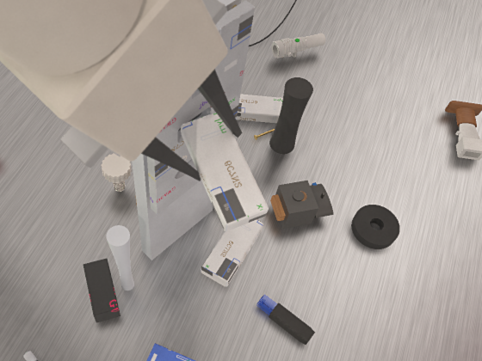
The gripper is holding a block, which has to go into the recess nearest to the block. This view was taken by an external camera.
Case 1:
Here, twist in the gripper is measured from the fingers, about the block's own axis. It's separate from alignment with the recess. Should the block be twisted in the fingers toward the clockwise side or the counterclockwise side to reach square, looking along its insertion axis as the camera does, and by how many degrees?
the counterclockwise side, 19 degrees

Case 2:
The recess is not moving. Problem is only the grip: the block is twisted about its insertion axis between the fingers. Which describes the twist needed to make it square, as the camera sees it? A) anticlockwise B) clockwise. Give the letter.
A

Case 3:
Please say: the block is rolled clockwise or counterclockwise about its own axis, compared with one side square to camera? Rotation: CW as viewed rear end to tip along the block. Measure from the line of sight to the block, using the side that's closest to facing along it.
Clockwise

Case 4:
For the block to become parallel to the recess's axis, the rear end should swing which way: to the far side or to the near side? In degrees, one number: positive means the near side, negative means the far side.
-2

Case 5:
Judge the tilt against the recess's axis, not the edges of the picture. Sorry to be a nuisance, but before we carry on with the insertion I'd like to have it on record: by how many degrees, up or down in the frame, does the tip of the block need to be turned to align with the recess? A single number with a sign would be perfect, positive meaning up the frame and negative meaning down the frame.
-23°

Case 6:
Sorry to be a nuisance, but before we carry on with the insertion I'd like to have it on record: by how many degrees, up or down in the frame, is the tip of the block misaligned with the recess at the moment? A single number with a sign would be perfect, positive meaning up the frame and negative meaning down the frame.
+23°

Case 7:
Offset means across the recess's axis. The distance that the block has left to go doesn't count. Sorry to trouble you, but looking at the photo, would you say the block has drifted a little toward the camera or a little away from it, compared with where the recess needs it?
toward

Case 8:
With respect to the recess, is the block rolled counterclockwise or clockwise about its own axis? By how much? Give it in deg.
Counterclockwise, 8°

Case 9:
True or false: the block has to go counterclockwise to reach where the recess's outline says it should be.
False.

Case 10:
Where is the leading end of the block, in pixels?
(201, 122)

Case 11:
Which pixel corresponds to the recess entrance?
(194, 125)

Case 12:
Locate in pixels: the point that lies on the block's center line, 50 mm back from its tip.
(231, 187)

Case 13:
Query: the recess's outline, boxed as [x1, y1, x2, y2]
[177, 105, 211, 144]

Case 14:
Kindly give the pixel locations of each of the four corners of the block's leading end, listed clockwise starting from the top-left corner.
(181, 124), (220, 110), (219, 120), (182, 133)

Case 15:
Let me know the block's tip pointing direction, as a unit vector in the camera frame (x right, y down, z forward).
[-0.38, -0.87, 0.31]

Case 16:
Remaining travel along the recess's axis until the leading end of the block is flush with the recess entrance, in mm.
6 mm

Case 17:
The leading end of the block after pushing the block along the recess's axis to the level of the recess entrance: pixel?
(194, 116)
